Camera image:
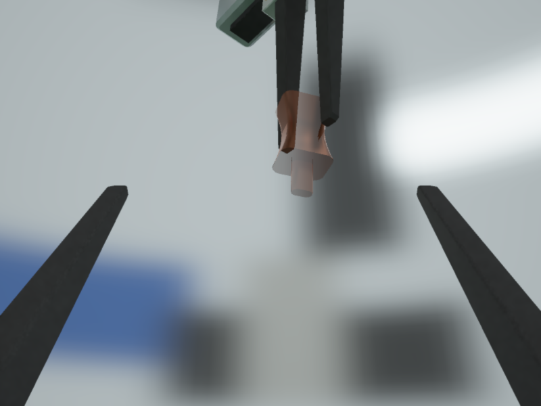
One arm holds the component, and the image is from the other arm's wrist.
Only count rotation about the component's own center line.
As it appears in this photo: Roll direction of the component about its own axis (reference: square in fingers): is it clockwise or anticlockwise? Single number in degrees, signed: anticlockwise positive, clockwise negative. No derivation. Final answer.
24

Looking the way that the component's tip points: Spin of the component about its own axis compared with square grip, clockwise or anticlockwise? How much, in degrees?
24° clockwise

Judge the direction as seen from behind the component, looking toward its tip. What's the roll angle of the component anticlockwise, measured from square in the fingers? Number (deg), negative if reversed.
-24
